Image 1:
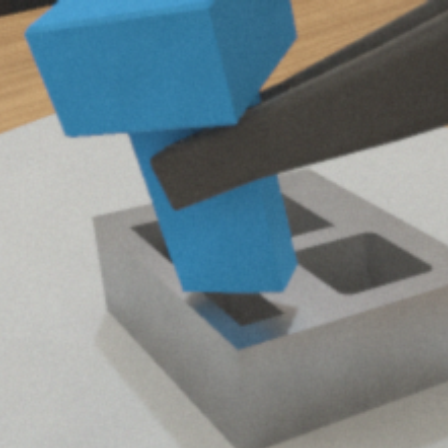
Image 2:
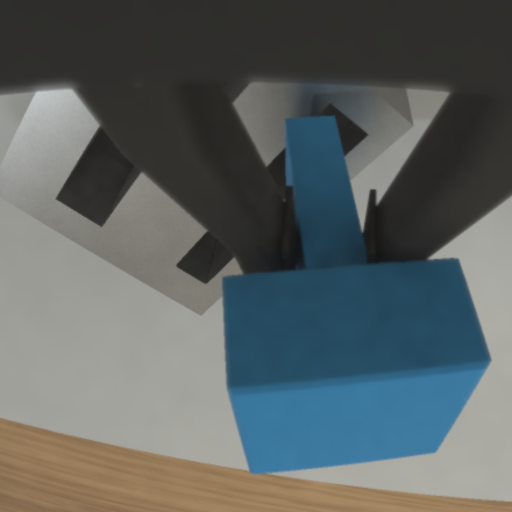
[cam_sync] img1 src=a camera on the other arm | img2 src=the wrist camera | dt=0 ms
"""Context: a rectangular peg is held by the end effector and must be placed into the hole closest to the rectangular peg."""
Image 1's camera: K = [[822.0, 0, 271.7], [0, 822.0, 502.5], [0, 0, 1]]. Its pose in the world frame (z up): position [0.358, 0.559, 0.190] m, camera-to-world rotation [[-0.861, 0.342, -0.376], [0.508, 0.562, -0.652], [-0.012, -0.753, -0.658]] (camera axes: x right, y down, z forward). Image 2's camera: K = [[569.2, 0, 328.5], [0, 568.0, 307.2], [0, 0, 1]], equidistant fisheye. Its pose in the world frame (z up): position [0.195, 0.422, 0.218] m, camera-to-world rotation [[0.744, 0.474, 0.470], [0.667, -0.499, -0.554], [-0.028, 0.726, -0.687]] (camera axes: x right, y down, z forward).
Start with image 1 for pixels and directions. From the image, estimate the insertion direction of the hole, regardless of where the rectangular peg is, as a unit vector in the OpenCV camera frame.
[0.01, 0.75, 0.66]
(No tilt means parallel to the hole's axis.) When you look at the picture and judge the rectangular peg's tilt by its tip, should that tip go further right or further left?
The tip should go further left.
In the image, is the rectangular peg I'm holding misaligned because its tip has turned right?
Yes
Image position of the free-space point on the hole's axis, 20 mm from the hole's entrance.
(232, 235)
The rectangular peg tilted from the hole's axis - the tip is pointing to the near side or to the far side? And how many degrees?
far side, 5.5°
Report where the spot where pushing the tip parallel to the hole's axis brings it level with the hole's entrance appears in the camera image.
(241, 297)
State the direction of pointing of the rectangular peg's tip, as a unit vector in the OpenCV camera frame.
[0.22, 0.66, 0.72]
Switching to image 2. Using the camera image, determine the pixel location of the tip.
(308, 160)
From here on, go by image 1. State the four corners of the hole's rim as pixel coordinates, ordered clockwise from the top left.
(188, 280), (229, 269), (285, 313), (241, 326)
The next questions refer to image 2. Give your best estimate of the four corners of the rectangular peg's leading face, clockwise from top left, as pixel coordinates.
(289, 118), (329, 116), (325, 196), (289, 199)
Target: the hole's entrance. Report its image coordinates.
(309, 156)
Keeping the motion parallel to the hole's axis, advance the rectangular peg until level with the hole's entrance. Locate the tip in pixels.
(309, 151)
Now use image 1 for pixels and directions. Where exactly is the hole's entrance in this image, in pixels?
(235, 296)
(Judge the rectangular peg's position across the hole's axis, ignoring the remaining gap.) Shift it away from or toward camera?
Away
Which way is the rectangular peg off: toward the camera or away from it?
Toward the camera, 0.6 mm.
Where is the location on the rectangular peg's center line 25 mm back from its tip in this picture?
(219, 207)
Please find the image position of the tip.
(240, 281)
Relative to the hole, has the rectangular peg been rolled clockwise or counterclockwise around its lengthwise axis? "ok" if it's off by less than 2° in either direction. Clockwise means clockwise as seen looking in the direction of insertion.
counterclockwise
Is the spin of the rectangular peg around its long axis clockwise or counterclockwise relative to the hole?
counterclockwise
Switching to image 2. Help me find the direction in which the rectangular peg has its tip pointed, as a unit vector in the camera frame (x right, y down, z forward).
[-0.13, -0.82, 0.55]
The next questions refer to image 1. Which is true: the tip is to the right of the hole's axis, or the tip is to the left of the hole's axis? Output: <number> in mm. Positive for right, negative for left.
1.9
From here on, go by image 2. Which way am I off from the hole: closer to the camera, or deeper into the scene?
Closer to the camera.
